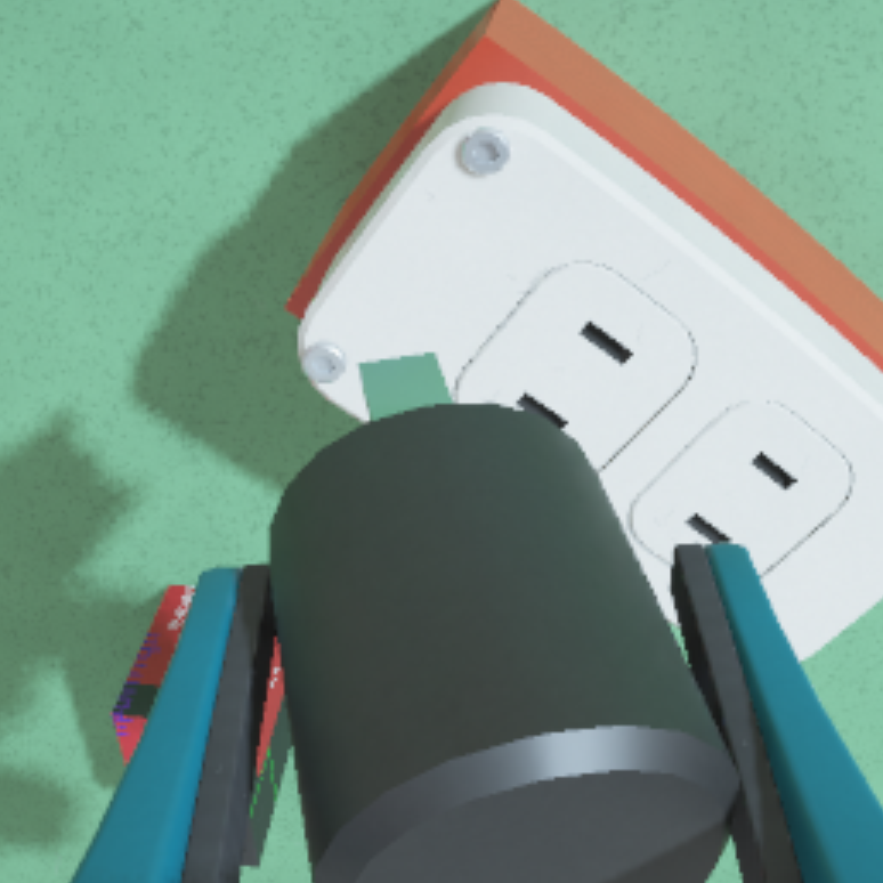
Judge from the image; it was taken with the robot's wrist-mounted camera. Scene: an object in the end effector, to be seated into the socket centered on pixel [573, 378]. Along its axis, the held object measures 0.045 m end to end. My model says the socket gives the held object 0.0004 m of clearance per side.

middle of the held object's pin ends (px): (401, 424)
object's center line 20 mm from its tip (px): (448, 588)
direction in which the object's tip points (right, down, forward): [-0.22, -0.69, 0.69]
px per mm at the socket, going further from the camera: 7.1
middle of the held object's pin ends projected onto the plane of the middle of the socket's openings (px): (448, 253)
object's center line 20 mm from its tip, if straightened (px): (363, 569)
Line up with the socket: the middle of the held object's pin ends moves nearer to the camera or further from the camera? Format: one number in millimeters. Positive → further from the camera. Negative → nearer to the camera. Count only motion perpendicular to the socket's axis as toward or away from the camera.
15
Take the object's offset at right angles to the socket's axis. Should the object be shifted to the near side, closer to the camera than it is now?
No
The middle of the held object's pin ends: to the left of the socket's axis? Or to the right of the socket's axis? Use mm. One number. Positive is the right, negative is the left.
-17
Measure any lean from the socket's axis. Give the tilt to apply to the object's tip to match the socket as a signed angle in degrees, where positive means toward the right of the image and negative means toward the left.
+17°
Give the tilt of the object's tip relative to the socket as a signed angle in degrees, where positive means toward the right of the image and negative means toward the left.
-17°
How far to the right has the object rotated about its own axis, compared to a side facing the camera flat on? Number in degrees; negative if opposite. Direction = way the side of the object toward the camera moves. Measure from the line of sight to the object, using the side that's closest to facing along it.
9
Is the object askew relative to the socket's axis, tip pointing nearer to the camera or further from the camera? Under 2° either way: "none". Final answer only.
nearer
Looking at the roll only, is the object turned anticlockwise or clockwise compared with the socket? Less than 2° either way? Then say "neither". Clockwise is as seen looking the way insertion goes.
anticlockwise
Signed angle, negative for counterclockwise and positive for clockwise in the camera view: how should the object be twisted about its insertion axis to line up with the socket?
38°
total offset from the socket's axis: 22 mm
